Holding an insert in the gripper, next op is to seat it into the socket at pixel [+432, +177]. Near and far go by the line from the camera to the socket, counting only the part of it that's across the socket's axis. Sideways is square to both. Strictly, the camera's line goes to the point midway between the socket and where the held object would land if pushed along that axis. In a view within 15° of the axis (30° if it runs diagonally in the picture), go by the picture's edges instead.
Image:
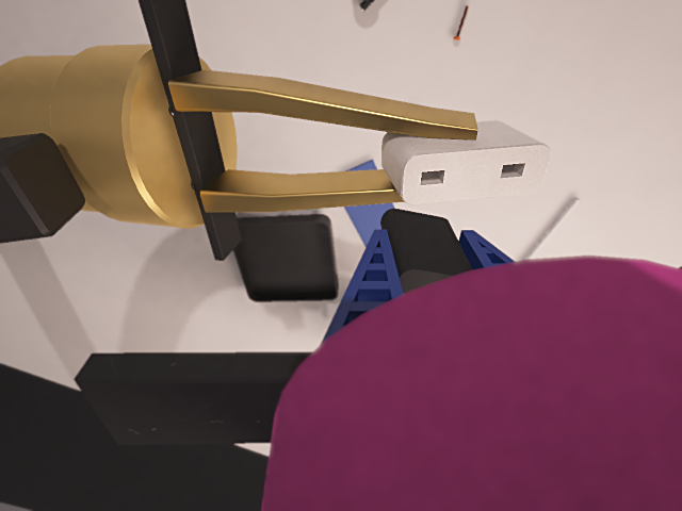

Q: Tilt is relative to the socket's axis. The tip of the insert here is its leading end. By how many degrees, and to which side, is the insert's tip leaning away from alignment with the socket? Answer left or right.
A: 5 degrees, right
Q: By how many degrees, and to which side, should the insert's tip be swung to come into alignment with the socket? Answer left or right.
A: 5 degrees, left
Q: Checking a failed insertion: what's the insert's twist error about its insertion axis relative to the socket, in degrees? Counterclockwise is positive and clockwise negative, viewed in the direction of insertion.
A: -14°
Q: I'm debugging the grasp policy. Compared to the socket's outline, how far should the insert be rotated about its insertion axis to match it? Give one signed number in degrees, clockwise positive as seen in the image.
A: -14°
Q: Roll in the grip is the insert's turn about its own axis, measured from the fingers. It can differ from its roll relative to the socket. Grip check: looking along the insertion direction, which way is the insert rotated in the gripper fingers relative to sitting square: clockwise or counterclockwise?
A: Clockwise
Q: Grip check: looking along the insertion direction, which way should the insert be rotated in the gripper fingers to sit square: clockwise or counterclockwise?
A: Counterclockwise
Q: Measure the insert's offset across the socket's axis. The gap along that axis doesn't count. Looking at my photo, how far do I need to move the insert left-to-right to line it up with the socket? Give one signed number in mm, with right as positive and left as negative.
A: +13.0 mm
